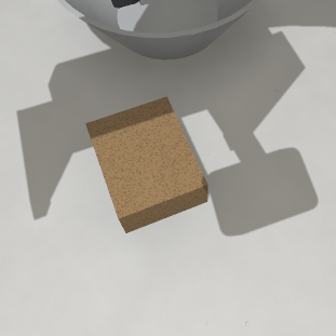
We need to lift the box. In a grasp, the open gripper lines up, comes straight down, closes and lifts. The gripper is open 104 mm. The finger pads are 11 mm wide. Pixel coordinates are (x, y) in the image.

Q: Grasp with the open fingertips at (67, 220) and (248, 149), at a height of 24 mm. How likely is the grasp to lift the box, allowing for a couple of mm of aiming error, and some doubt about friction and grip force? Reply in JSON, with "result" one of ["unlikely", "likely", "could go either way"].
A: {"result": "could go either way"}
